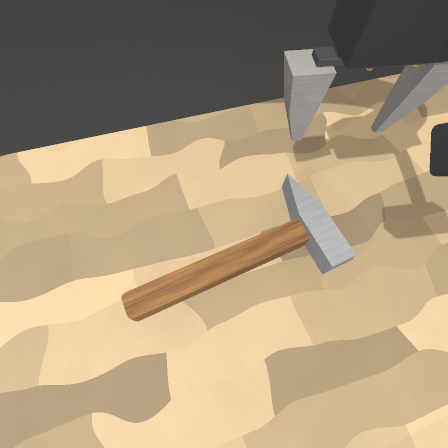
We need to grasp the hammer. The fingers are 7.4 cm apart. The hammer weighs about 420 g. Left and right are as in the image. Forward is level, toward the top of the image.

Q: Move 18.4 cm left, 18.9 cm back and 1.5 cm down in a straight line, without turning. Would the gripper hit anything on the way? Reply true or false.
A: false
